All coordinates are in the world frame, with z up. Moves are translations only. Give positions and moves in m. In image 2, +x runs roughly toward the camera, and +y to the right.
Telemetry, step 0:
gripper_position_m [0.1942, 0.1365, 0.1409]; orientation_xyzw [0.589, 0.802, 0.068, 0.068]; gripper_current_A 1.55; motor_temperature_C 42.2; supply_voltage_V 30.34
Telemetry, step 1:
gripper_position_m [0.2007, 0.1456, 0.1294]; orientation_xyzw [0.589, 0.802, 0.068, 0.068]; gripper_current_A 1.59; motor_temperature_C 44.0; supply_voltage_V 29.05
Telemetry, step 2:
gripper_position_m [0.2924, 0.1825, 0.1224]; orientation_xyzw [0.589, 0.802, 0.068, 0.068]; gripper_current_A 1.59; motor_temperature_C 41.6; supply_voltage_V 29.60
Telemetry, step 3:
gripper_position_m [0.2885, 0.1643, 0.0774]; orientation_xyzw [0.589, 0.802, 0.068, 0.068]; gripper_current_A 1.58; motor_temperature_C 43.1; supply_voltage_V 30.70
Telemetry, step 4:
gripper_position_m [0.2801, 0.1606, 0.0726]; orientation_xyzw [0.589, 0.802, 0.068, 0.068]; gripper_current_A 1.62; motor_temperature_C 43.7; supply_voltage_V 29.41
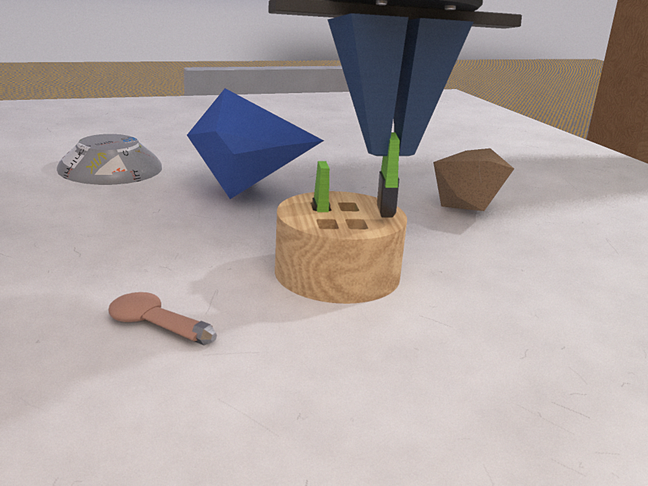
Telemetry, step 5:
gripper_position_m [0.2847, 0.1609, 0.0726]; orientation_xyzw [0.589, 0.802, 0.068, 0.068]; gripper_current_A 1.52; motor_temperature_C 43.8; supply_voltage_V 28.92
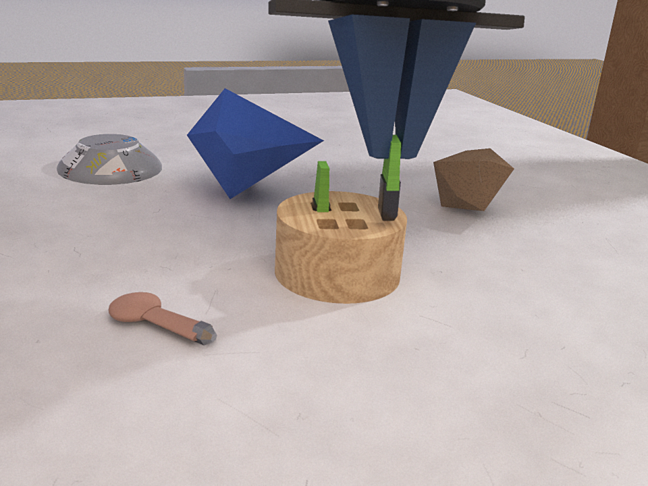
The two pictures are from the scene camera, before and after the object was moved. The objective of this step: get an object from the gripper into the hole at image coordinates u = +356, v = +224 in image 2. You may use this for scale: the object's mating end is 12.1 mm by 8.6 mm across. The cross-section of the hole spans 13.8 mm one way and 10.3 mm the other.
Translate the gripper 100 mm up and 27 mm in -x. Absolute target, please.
[0.2577, 0.1609, 0.1726]
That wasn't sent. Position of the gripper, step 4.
[0.2801, 0.1606, 0.0726]
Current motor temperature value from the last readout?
43.8 C
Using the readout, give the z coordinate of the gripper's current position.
0.0726 m
